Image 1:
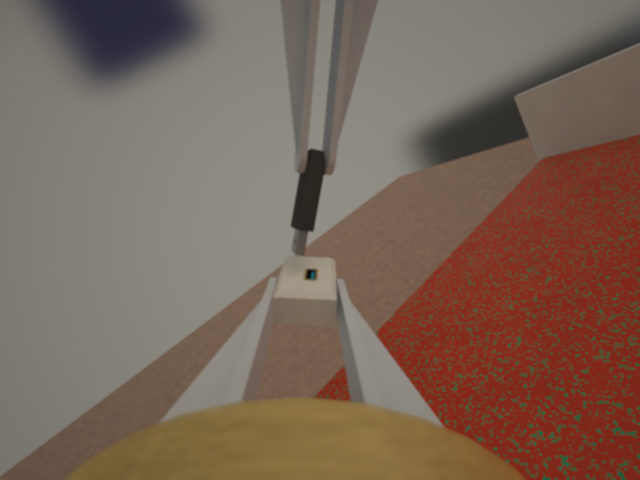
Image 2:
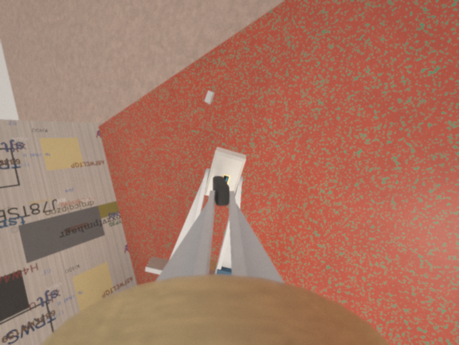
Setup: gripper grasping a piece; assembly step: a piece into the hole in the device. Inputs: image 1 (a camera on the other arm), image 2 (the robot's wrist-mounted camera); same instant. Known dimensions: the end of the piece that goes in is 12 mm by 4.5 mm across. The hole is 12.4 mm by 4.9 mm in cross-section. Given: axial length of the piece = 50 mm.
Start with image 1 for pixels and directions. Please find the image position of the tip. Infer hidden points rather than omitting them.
(297, 253)
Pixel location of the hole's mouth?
(311, 274)
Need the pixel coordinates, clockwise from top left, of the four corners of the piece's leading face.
(290, 250), (299, 252), (304, 256), (295, 254)
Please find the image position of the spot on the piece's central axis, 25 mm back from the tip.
(306, 203)
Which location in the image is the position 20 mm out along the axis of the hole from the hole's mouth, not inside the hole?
(312, 236)
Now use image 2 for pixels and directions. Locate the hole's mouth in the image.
(225, 181)
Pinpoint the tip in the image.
(216, 182)
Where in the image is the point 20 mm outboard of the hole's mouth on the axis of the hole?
(223, 191)
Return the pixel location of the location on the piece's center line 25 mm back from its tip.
(219, 188)
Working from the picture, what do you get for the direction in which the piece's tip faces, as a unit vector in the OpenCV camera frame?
[-0.13, -0.14, 0.98]
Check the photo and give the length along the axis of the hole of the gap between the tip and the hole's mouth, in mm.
10
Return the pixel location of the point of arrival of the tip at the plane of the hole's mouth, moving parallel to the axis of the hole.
(218, 178)
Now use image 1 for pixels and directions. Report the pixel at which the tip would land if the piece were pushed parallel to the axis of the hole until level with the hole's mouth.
(297, 272)
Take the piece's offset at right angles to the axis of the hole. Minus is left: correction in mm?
7 mm
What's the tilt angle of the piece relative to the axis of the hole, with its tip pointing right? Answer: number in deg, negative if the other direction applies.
-9
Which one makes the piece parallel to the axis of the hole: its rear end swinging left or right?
Left
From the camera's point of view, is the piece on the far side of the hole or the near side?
The far side
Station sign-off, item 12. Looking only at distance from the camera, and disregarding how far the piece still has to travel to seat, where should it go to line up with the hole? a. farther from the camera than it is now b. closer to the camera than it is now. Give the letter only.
b
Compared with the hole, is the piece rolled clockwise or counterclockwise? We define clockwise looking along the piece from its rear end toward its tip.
Counterclockwise
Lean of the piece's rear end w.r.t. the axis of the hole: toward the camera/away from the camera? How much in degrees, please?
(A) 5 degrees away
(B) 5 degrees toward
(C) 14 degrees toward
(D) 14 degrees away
D
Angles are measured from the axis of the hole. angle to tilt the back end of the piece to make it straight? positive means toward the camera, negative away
+14°
